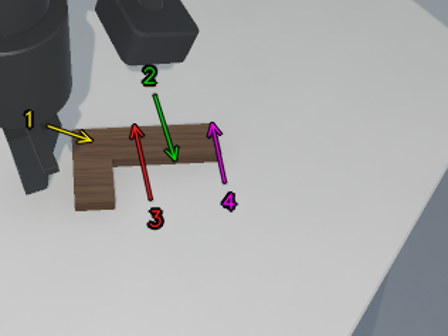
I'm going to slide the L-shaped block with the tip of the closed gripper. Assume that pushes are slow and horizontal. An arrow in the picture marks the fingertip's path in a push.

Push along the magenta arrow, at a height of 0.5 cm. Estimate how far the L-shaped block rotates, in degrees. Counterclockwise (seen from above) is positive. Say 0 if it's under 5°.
25
